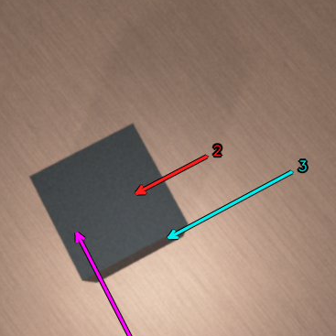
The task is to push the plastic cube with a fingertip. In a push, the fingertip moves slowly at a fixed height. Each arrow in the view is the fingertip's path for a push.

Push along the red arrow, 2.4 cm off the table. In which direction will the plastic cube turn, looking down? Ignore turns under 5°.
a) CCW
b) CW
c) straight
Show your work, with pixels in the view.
The push goes from [206, 156] to [136, 193].
In the view, it goes mostly left.
The center of mass is at [113, 209].
The push's line passes through the center of mass.
Pushing left, through the center of mass, slides it with almost no turn.
Answer: c
